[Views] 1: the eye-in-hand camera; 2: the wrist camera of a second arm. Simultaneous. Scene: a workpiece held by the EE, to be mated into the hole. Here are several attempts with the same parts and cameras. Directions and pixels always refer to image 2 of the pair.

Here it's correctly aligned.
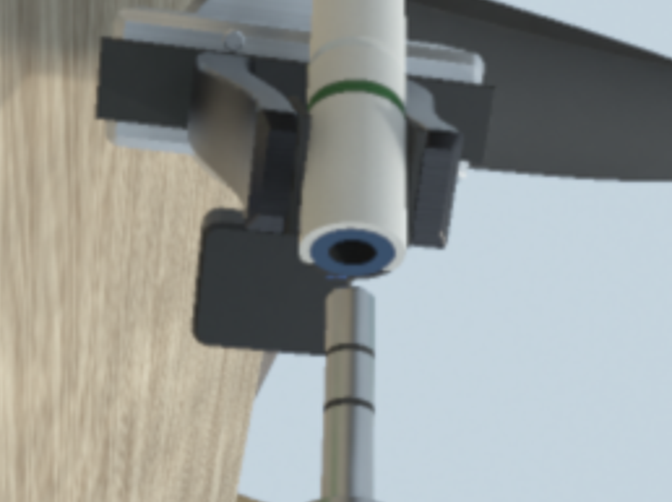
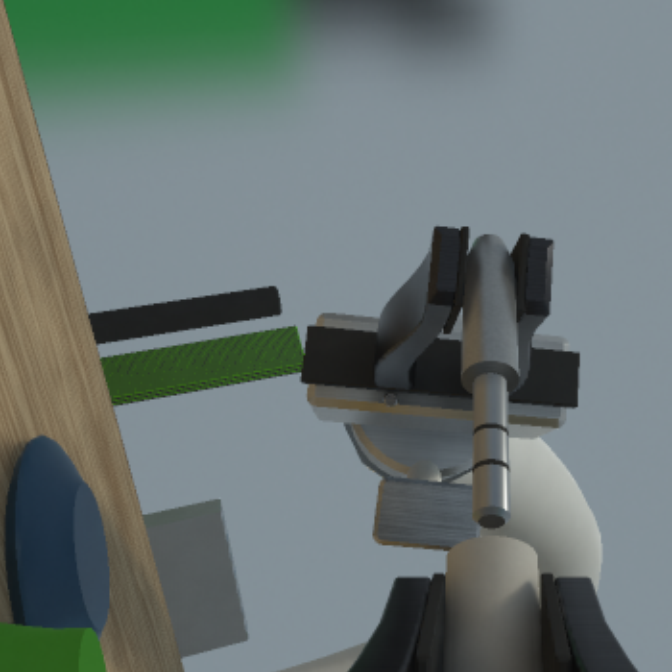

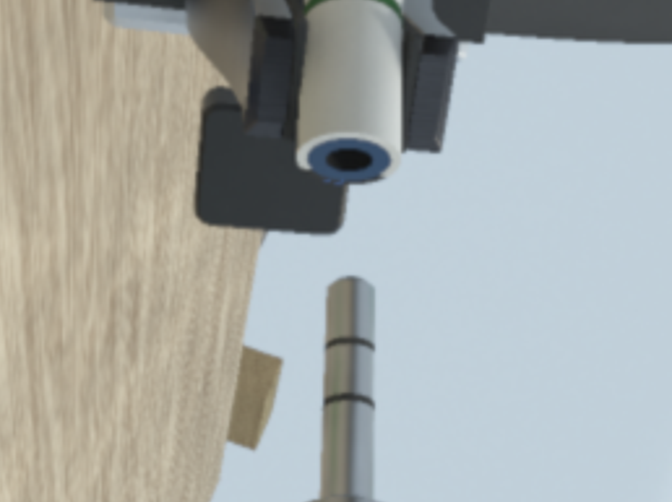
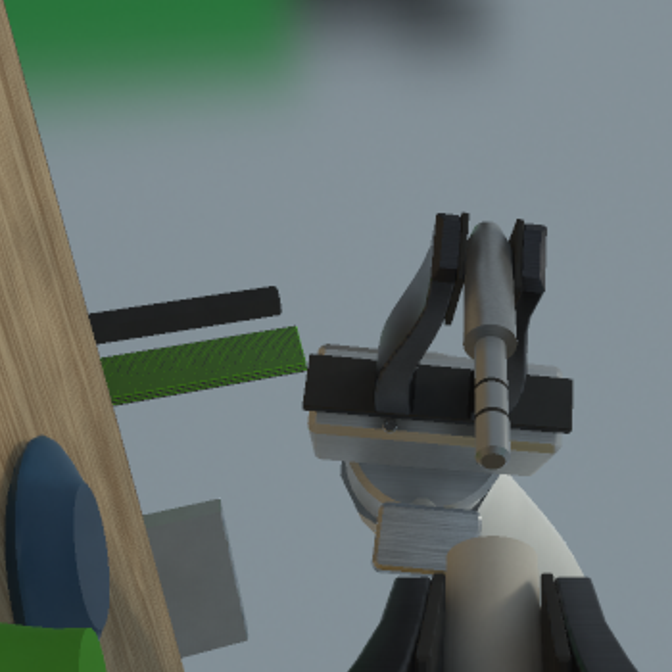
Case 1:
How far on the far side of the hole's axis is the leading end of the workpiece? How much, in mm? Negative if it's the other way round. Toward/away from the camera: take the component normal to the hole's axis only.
1.9
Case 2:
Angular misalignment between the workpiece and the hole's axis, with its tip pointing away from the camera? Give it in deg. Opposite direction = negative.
-4.3
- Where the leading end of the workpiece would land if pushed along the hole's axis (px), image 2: x=494, y=565
